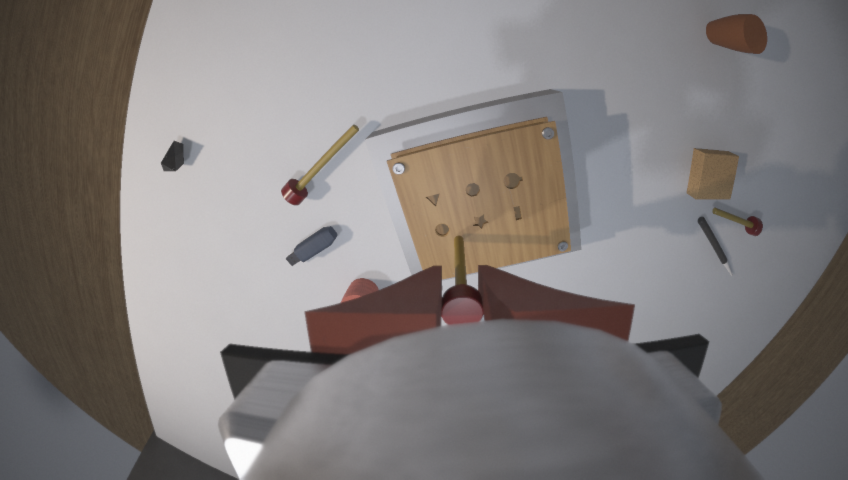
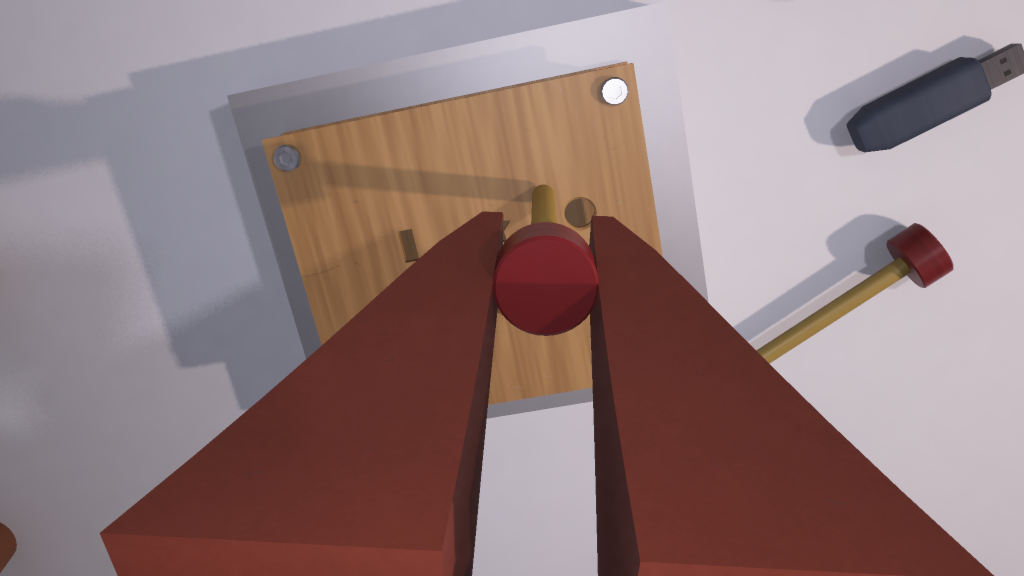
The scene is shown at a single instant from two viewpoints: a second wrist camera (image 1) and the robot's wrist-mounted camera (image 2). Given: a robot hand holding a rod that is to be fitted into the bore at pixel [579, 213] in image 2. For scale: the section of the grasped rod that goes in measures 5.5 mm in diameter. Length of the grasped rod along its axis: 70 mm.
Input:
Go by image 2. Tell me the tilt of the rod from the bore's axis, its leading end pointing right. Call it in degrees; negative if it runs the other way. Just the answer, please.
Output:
-0.7
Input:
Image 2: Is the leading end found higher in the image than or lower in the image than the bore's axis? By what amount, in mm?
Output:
5 mm higher
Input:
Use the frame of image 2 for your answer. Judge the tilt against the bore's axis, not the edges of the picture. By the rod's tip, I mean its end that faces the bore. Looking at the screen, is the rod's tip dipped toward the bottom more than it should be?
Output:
No
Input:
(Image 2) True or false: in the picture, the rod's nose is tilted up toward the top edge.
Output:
True
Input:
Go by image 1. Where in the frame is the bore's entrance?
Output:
(442, 230)
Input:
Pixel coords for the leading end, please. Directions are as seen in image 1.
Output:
(458, 239)
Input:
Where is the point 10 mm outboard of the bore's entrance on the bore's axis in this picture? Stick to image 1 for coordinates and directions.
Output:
(442, 238)
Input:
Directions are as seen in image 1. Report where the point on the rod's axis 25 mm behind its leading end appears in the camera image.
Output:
(459, 260)
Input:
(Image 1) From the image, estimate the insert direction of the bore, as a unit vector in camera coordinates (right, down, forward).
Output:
[0.05, -0.47, 0.88]
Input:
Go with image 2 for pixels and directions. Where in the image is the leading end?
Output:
(543, 194)
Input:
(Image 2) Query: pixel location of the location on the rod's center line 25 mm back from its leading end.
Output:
(544, 219)
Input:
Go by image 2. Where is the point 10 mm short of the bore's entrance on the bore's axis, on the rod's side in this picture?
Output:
(581, 222)
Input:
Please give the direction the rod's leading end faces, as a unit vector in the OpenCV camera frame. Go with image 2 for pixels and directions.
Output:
[0.03, -0.33, 0.94]
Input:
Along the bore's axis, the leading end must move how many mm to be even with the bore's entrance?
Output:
2 mm
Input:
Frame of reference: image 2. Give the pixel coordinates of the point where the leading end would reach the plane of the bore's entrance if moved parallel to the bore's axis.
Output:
(543, 193)
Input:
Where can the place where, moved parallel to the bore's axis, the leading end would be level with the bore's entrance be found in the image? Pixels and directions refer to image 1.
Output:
(458, 237)
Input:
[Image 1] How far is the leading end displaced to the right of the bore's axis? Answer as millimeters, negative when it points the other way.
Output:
9
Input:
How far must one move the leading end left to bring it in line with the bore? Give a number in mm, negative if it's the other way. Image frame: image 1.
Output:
9
